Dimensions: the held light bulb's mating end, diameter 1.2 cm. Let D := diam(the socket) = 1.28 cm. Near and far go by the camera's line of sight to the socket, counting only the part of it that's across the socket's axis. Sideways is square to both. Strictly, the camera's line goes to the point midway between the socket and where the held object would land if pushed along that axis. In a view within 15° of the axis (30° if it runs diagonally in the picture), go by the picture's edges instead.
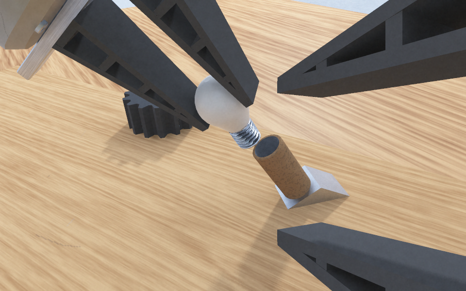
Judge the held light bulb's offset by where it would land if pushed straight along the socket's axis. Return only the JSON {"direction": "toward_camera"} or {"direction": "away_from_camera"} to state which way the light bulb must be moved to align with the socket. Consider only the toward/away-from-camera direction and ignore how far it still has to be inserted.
{"direction": "toward_camera"}
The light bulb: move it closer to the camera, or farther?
Closer
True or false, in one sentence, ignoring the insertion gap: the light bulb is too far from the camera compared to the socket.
True, it is too far from the camera.
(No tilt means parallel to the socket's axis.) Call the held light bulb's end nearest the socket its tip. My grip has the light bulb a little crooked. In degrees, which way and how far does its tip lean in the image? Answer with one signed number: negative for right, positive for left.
2°
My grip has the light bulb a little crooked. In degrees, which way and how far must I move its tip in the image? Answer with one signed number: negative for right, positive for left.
-2°
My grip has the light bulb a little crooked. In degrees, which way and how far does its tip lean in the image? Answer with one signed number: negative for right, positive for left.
2°
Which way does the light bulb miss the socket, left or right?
left
